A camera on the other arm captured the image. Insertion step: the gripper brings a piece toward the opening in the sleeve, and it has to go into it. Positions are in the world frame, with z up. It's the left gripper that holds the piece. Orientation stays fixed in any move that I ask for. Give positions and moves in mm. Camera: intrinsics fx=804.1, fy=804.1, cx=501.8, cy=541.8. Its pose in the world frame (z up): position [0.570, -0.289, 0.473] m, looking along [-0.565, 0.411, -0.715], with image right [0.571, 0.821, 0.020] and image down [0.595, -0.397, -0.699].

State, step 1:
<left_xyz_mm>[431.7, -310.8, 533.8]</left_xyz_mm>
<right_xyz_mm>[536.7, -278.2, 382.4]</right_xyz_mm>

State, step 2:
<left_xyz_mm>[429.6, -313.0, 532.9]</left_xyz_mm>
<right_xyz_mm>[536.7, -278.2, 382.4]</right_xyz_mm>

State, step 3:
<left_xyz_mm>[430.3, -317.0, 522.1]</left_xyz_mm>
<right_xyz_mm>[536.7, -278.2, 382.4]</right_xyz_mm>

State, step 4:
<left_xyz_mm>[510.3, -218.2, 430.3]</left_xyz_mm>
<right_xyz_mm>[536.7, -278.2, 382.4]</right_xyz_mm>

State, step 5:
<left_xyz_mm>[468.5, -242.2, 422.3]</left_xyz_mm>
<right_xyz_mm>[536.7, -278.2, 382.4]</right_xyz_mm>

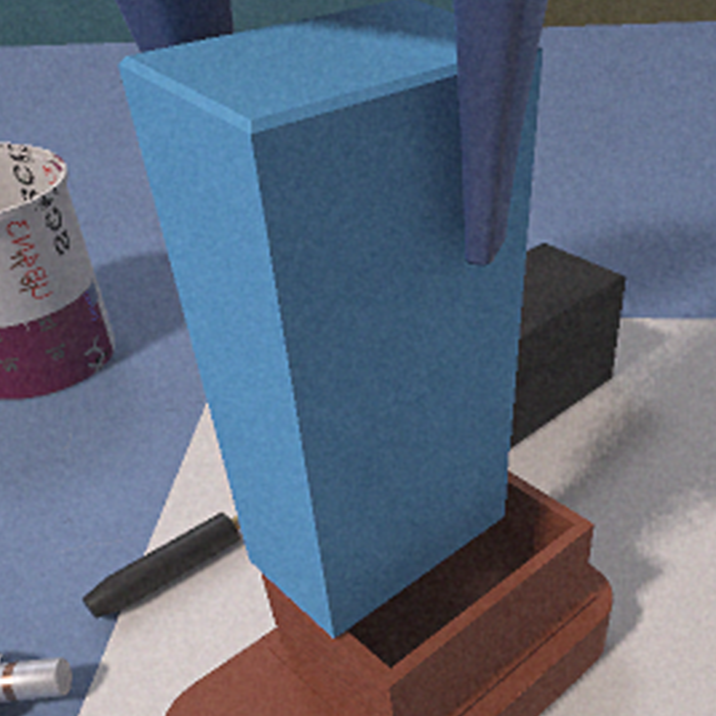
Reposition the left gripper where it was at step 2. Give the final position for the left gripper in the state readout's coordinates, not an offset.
[429.6, -313.0, 532.9]

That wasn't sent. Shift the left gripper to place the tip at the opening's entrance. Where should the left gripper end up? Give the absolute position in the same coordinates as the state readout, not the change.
[475.4, -234.4, 421.5]

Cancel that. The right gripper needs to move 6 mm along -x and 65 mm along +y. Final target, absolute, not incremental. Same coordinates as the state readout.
[530.7, -213.2, 382.4]
